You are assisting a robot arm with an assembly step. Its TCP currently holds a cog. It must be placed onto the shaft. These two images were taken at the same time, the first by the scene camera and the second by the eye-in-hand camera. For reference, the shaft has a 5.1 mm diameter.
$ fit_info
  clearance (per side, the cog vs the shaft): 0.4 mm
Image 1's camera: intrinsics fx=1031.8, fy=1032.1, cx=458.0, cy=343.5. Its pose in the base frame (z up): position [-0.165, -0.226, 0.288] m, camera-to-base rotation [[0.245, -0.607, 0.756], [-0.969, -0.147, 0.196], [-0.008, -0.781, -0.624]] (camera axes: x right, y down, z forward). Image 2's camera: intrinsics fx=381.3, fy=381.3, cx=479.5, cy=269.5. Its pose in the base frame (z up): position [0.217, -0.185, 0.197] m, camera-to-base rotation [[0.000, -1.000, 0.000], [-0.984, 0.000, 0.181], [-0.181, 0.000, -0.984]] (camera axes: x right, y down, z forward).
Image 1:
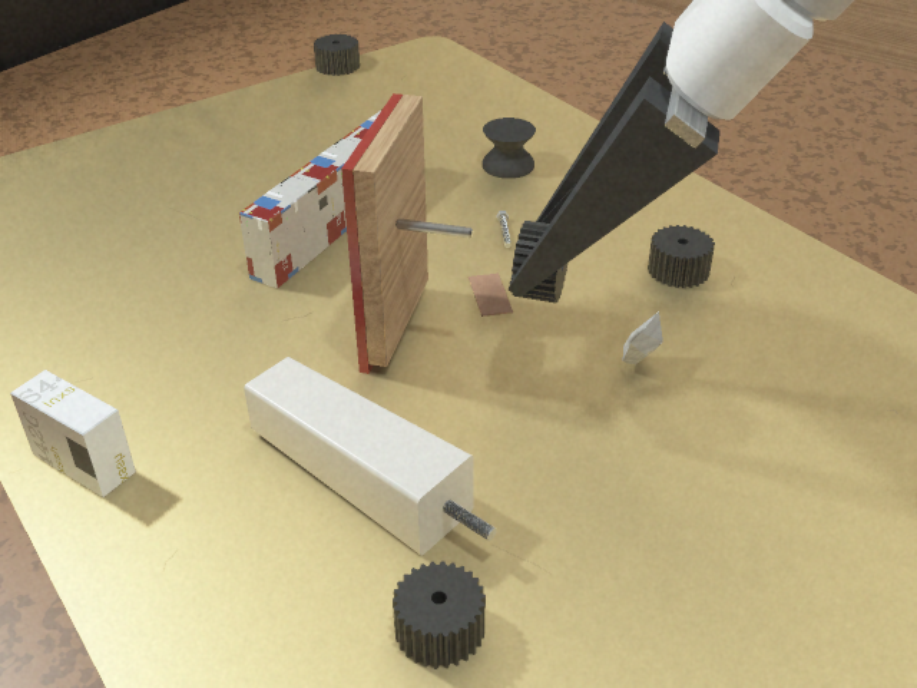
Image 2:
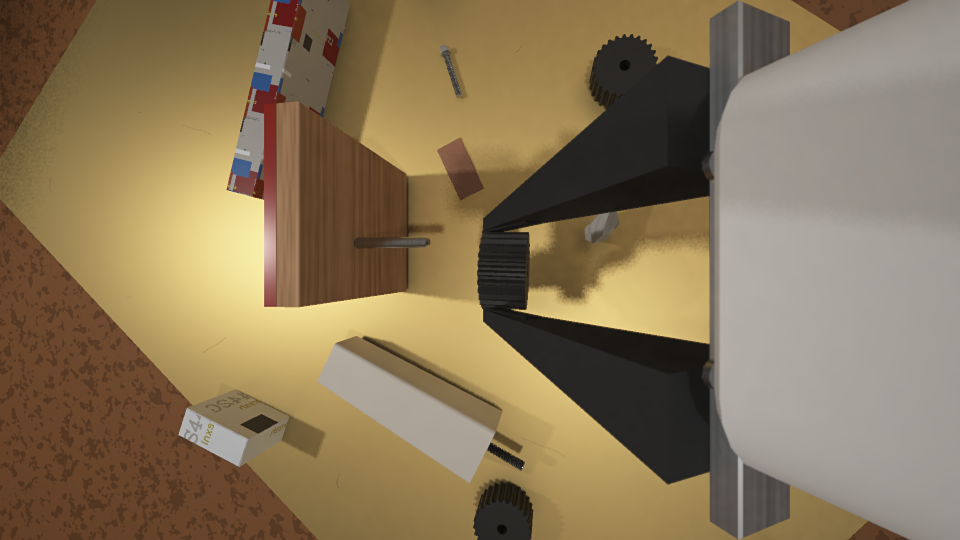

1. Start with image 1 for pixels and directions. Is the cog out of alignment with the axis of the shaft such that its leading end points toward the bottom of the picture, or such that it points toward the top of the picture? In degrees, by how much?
1 deg up
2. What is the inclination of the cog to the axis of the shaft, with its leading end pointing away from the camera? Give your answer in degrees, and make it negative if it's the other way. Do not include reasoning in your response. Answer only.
+1
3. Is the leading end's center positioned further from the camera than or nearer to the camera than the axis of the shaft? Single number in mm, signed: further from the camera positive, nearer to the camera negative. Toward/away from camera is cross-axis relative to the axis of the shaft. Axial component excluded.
-10
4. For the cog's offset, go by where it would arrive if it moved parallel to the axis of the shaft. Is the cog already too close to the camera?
Yes
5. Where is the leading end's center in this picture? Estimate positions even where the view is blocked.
(520, 258)
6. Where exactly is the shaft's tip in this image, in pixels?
(472, 233)
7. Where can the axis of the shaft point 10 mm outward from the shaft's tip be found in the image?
(493, 236)
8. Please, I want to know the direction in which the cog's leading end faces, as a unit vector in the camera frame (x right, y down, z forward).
[-0.96, -0.17, 0.22]
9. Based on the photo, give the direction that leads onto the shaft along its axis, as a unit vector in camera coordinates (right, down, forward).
[-0.97, -0.15, 0.20]
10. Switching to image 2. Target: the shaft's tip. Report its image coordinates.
(429, 242)
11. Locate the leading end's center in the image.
(483, 269)
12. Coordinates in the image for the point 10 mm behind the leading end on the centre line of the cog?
(506, 270)
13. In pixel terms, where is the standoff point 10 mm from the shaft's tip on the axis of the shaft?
(450, 241)
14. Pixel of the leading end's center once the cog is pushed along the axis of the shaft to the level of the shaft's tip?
(430, 269)
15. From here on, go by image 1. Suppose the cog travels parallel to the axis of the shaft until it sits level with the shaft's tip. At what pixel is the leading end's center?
(465, 251)
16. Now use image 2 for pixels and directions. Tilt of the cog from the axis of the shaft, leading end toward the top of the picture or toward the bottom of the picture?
up
